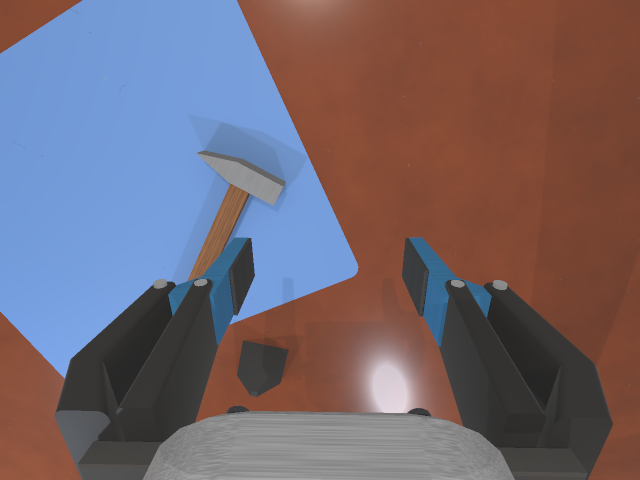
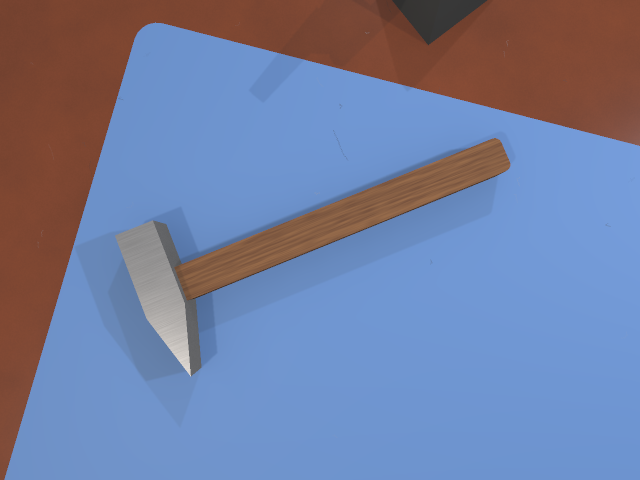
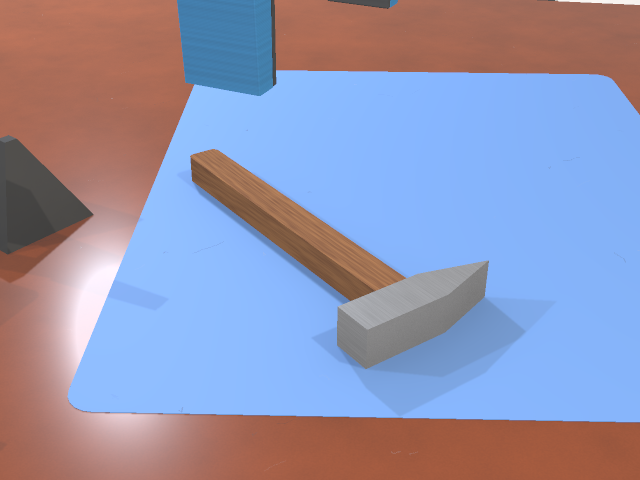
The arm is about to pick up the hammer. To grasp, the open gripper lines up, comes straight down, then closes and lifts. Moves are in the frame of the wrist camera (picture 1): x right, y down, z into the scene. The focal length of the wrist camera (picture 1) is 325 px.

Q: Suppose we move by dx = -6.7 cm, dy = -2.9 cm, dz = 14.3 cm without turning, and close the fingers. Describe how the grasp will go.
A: A finger hits the hammer on the way in.
